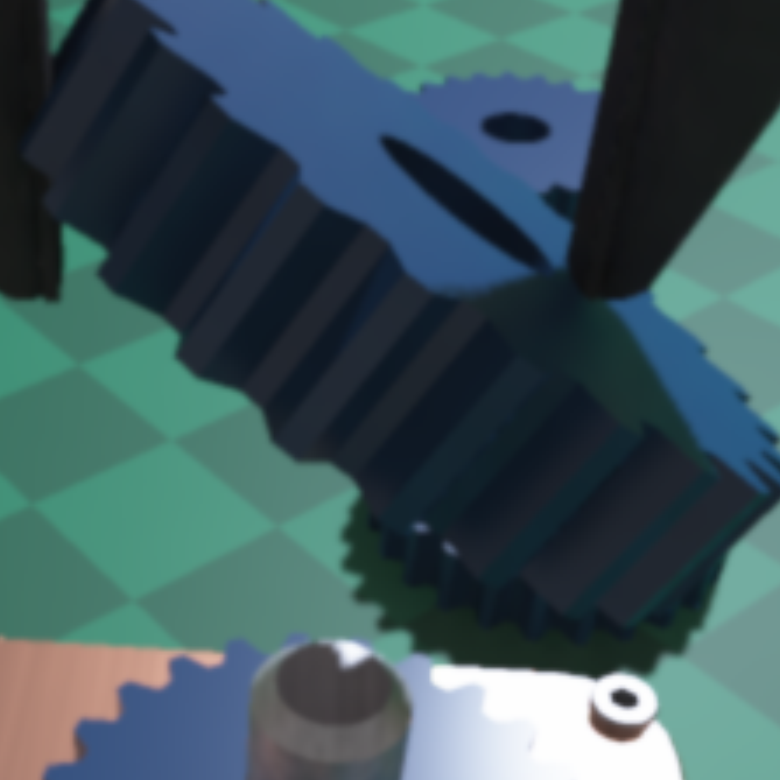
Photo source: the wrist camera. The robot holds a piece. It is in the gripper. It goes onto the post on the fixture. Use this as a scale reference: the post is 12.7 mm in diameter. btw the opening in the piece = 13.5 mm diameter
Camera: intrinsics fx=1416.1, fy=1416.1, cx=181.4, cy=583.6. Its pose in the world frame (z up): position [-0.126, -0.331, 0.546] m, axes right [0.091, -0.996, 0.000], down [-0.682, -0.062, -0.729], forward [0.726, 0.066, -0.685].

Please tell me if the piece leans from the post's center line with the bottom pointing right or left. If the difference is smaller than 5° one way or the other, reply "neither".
left
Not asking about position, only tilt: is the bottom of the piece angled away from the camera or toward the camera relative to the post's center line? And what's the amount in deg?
toward, 15°
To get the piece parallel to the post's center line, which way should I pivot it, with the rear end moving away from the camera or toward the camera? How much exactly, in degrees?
toward, 15°
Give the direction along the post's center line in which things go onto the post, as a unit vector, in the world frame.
[0.00, 0.00, -1.00]
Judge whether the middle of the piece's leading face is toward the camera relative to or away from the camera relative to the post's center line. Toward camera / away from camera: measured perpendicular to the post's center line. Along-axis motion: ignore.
away
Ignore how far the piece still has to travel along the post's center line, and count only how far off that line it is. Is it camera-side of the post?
No.
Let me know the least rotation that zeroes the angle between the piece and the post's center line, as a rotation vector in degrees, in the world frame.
[-33, -12, 0]
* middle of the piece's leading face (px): (363, 336)
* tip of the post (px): (333, 682)
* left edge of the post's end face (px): (275, 676)
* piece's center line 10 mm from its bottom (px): (464, 208)
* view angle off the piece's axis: 75°
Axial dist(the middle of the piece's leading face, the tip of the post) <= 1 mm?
no
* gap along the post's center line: 30 mm
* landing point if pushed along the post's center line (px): (329, 659)
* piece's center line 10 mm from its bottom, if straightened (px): (378, 192)
